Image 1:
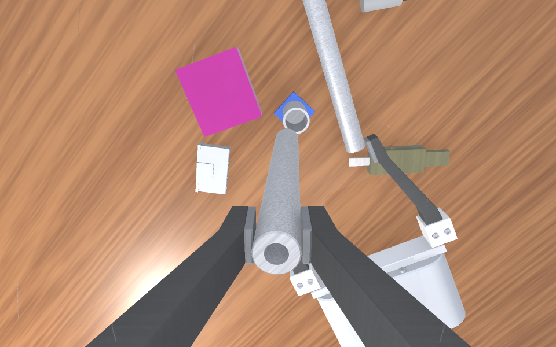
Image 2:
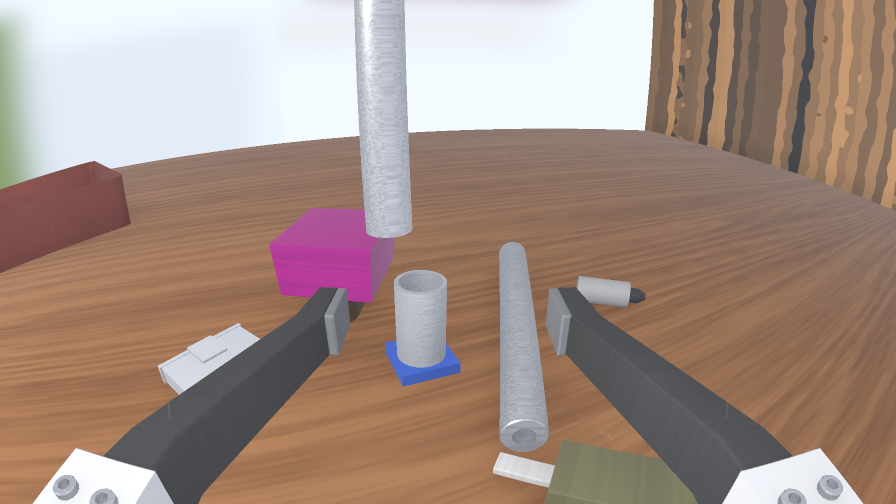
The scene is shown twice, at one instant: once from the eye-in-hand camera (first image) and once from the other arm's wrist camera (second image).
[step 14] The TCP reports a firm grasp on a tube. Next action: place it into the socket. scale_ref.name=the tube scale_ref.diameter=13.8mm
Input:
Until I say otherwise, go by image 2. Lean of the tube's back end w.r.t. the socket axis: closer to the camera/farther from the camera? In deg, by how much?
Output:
farther, 2°

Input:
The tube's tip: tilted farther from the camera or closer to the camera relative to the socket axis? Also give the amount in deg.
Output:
closer, 2°
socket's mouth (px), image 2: [420, 281]
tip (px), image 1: [286, 139]

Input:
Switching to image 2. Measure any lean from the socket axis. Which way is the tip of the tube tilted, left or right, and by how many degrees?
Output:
Right, 2 degrees

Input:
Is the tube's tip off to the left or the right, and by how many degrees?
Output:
The right, 2°
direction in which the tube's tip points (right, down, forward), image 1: [0.05, -0.34, 0.94]
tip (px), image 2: [389, 229]

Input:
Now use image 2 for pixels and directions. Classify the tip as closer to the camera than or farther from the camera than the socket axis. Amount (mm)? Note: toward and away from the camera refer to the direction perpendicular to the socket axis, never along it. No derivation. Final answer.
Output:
closer, 3.1 mm

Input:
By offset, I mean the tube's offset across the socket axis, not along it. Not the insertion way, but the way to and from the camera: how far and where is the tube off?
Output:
3.1 mm too close to the camera
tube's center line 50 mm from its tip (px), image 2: [380, 58]
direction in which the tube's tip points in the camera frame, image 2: [0.02, 0.93, 0.37]
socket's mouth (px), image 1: [296, 121]
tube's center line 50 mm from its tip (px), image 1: [284, 165]
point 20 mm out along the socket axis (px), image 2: [420, 222]
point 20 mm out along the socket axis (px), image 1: [297, 128]
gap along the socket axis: 19.0 mm
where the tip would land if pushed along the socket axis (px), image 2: [391, 286]
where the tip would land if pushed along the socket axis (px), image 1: [286, 132]

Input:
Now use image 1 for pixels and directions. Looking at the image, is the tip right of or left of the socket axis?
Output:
left

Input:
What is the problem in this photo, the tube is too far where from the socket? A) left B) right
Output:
A

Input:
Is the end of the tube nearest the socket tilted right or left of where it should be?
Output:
right

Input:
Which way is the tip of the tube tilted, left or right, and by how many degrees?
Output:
Right, 3 degrees
